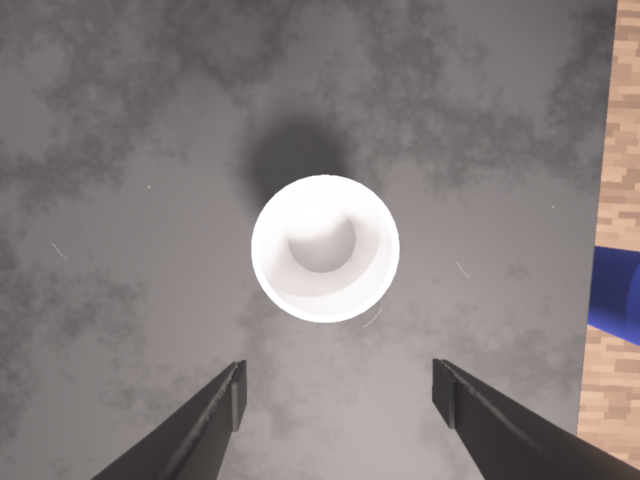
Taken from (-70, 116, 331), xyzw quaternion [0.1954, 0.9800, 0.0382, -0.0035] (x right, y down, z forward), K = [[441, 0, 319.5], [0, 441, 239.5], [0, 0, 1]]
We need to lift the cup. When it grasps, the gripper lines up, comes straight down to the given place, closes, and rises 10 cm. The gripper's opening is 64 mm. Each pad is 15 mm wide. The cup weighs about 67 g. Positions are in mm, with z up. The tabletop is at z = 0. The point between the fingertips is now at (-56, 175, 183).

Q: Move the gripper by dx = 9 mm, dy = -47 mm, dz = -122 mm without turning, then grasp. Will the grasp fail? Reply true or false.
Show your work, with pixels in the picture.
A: Open fingertips: (231, 240) and (335, 239)
Their height above the table: 61 mm
Way in: clear.
The fingers overlap it by 25 mm from their tips.
Width at the pads: 7 mm
Once gripped, the pads press on it about 5° from head-on.
Weight: about 67 g
Center of mass: (323, 243), 37 mm horizontally from the middle of where it's gripped
The pads can hold that.
Answer: false
